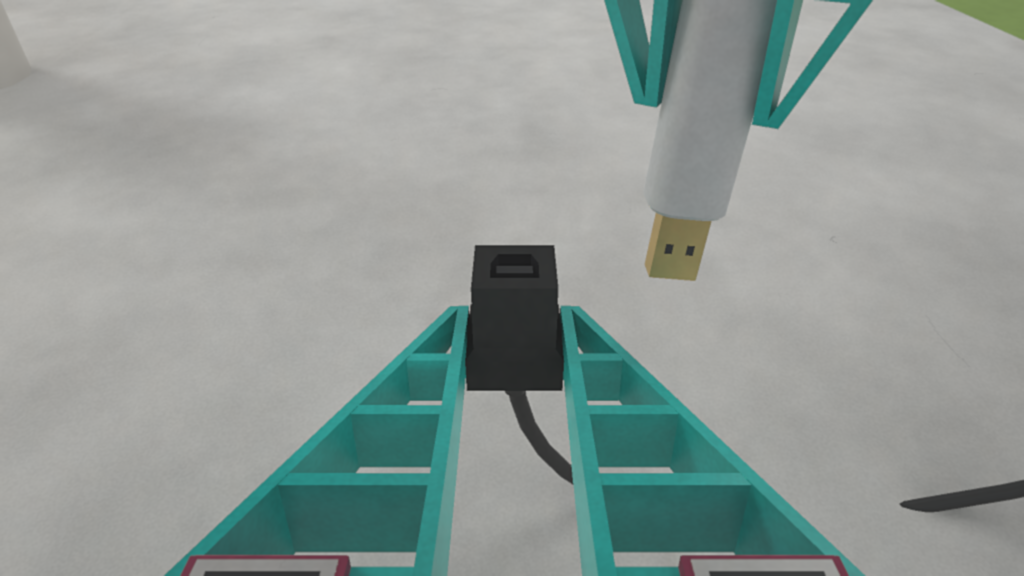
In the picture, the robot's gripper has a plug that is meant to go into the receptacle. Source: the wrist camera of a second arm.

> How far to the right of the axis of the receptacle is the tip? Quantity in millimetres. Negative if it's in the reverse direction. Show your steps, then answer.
Tip at [667, 269], receptacle at [514, 265]
Gap along the axis ≈ 0.7 mm
Pushed straight in, it lands at [667, 272]
Its miss has a component of 152.5 px right
Scale that way ≈ 5.75 px/mm
Offset = 152.5 / 5.75 = 26.5 mm
So: 26.5

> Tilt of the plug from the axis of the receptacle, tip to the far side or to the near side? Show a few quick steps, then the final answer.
If it were straight, the plug would be seen about 57° from end-on
It's seen about 63° from end-on
Its rear end leans 63 - 57 = 6° to the far side, so its tip points to the near side
So: Near side
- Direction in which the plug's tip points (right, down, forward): [-0.09, 0.86, 0.50]
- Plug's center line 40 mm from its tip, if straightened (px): [706, 27]
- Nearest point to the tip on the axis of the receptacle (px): [514, 262]
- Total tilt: 7 degrees
